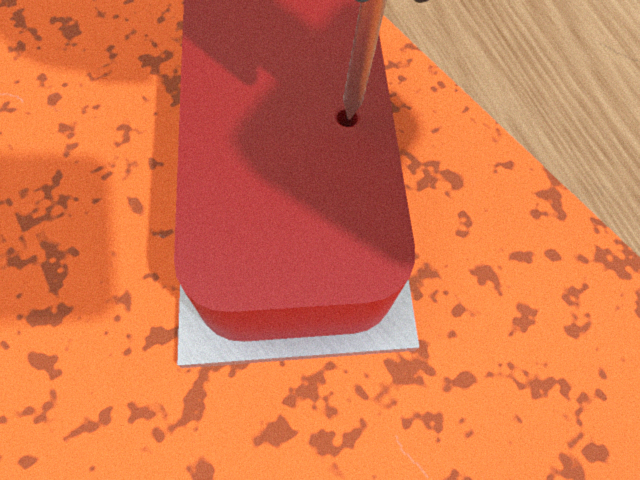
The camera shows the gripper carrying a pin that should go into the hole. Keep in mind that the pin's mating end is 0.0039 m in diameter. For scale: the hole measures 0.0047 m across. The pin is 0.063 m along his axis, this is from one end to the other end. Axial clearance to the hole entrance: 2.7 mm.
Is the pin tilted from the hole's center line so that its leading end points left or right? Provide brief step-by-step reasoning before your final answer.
Leading end at (349, 118)
20 mm back along its center line: (364, 46)
If it were straight, that would be at (360, 45)
The difference has a component of 3.9 px right
At about 5.9 px/mm, that's 3.9 / 5.9 = 0.7 mm
Its top leans asin(0.7 / 20) = 2° that way, so its leading end points left
Final answer: left
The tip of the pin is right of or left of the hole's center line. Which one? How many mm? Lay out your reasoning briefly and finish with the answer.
Leading end at (349, 118), hole at (347, 116)
Gap along the axis ≈ 2.7 mm
Pushed straight in, it lands at (347, 126)
Its miss has a component of 1.7 px right
Scale that way ≈ 4.74 px/mm
Offset = 1.7 / 4.74 = 0.4 mm
Final answer: right, 0.4 mm
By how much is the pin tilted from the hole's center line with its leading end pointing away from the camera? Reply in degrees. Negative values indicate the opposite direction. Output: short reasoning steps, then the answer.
If it were straight, the pin would be seen about 37° from end-on
It's seen about 38° from end-on
Its top leans 38 - 37 = 1° away from the camera, so its leading end points towards the camera
Final answer: -1
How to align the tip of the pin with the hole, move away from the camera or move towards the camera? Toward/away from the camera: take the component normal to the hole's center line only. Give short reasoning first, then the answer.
Leading end at (349, 118), hole at (347, 116)
Gap along the axis ≈ 2.7 mm
Pushed straight in, it lands at (347, 126)
Its miss has a component of 9.5 px towards the camera
Scale that way ≈ 3.88 px/mm
Offset = 9.5 / 3.88 = 2.4 mm
Final answer: away
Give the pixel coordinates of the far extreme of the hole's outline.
(348, 107)
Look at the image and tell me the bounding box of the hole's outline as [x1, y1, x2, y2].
[336, 107, 358, 125]
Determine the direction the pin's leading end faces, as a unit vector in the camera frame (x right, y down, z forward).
[-0.08, 0.41, 0.91]
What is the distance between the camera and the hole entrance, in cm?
11.1 cm
